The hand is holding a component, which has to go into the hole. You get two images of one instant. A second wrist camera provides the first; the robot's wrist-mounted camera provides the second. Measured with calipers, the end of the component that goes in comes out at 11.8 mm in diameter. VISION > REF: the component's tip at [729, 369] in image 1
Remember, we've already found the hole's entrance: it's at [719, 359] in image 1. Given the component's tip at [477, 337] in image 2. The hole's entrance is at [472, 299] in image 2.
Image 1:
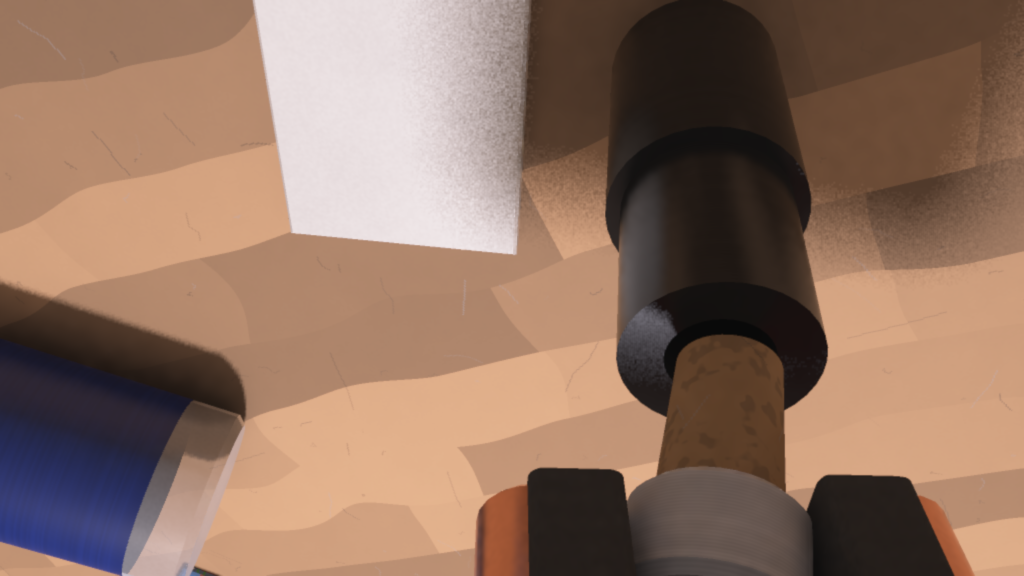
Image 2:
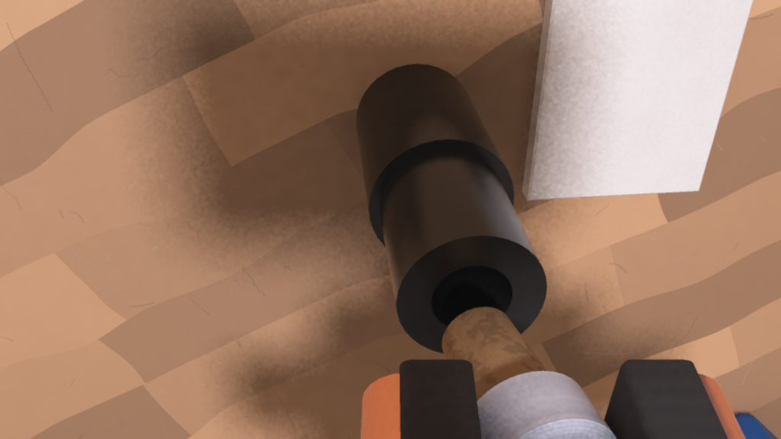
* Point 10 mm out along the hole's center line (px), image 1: [726, 430]
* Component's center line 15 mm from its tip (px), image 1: [719, 494]
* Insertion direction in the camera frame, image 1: [0.11, -0.66, 0.74]
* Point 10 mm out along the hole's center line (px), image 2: [486, 345]
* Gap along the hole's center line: 5 mm
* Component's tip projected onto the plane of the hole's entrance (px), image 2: [470, 316]
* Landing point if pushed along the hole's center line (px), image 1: [725, 337]

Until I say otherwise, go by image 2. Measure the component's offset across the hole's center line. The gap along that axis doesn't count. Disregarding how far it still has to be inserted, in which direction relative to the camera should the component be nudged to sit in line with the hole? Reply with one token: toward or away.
toward

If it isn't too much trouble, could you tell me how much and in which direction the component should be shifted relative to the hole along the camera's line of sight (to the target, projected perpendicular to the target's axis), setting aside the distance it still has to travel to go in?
3 mm toward the camera

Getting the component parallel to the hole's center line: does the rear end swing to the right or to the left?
Left

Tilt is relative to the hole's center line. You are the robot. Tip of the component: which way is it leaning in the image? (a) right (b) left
b

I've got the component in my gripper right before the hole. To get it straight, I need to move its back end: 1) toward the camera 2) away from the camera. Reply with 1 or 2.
2

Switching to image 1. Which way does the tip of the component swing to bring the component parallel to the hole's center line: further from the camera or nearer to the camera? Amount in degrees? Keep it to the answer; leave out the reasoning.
3° further

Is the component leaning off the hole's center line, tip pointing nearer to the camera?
Yes

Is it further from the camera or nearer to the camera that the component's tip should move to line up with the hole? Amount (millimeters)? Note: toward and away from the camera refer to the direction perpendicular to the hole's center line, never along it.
3 mm further

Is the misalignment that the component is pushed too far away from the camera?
No
